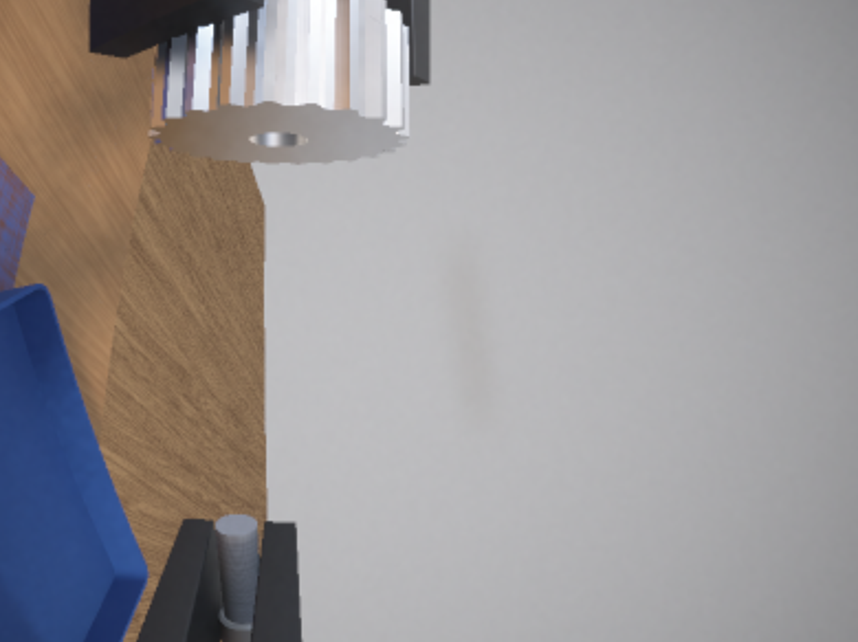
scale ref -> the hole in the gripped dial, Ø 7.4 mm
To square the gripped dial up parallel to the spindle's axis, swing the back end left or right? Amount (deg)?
Left, 1°

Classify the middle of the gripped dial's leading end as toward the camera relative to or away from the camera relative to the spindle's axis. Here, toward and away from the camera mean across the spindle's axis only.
Toward

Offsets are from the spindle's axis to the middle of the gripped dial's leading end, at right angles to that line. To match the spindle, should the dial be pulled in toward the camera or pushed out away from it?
Pushed out

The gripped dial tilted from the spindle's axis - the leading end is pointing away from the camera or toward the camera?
Toward

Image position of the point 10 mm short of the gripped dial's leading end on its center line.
x=281, y=67

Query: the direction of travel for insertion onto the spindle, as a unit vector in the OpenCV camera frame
[-0.01, 0.98, 0.22]

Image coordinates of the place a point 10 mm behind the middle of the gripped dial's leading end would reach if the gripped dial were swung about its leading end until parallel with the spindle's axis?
x=279, y=64

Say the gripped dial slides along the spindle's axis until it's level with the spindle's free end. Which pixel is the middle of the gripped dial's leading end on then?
x=283, y=557
